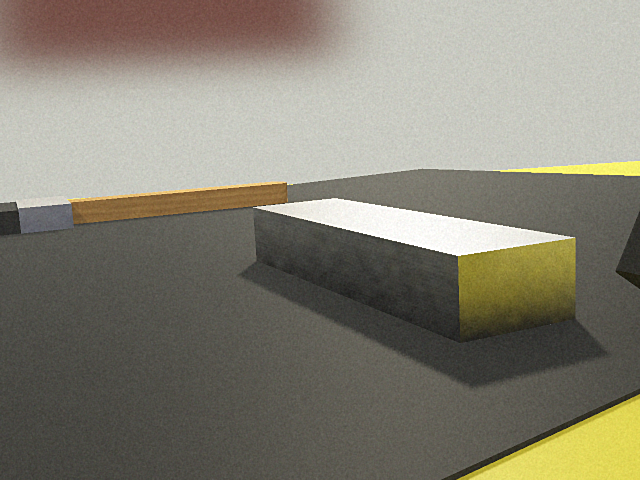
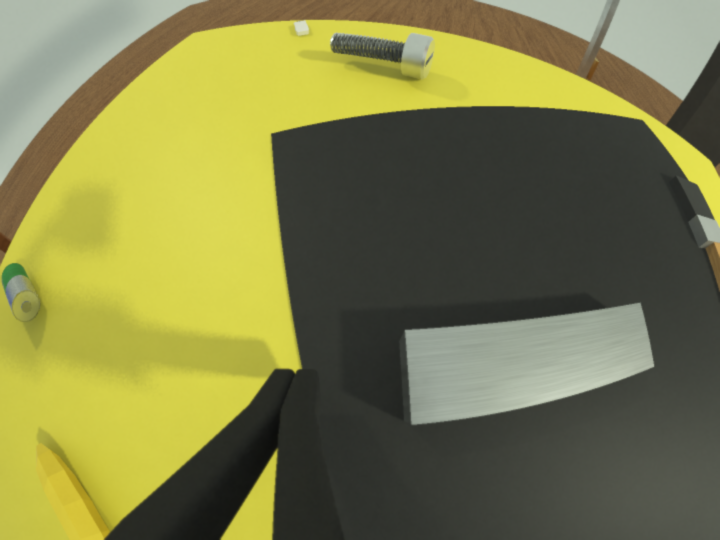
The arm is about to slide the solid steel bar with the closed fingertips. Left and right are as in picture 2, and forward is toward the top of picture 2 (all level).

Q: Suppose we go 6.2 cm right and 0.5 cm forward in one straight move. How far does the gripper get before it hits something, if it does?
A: About 3.1 cm
